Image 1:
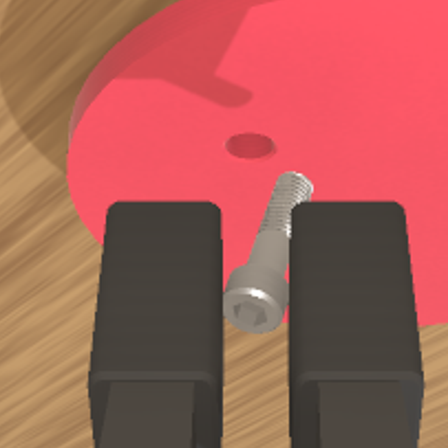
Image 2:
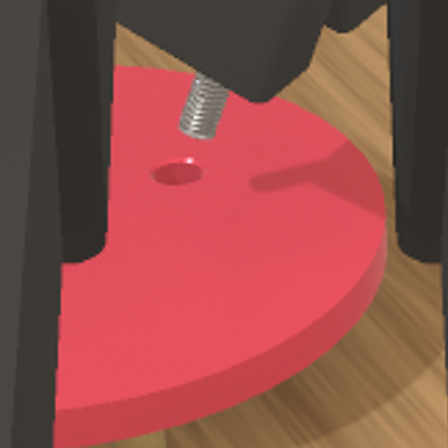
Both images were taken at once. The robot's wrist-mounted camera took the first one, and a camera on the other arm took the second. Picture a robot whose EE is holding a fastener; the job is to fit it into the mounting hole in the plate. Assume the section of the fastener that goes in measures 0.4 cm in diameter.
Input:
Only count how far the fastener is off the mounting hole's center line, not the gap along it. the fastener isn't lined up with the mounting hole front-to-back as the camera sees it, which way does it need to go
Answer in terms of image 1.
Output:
back, away from the camera

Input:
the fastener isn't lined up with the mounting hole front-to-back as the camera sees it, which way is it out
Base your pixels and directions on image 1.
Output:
forward, toward the camera

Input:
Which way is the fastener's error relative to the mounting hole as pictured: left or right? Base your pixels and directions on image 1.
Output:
Right

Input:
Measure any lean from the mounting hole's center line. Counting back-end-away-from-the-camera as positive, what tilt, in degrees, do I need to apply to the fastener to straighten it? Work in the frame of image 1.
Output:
16 degrees

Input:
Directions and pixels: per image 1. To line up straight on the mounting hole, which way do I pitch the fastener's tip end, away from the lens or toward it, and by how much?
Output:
Toward the lens, 16°

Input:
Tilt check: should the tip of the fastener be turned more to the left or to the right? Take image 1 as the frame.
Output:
left

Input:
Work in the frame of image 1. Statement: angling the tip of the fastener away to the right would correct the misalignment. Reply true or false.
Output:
false
